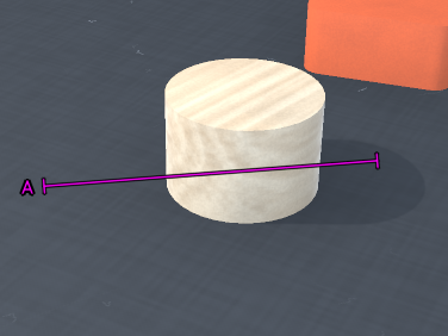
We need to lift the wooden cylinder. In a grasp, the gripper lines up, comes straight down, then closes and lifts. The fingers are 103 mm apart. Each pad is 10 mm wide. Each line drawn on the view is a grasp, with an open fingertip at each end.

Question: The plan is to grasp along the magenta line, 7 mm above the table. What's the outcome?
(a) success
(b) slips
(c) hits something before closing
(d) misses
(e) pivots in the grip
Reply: a
